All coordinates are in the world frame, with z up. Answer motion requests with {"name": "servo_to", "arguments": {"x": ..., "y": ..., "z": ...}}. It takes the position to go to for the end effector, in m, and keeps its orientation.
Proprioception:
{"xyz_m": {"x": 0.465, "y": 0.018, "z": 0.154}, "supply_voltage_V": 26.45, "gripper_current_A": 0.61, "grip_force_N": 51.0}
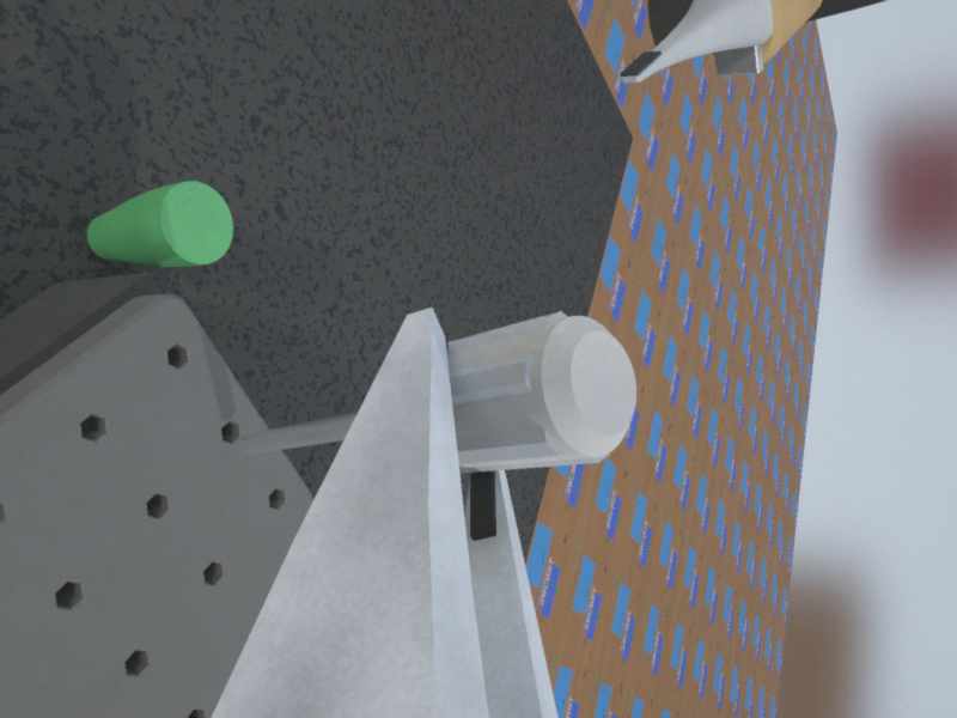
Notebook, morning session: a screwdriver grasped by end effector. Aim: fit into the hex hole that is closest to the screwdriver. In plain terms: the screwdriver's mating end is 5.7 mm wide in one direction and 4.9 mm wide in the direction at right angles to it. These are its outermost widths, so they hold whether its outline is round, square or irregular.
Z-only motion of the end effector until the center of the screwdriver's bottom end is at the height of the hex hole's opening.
{"name": "servo_to", "arguments": {"x": 0.465, "y": 0.018, "z": 0.146}}

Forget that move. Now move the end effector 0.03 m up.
{"name": "servo_to", "arguments": {"x": 0.465, "y": 0.018, "z": 0.184}}
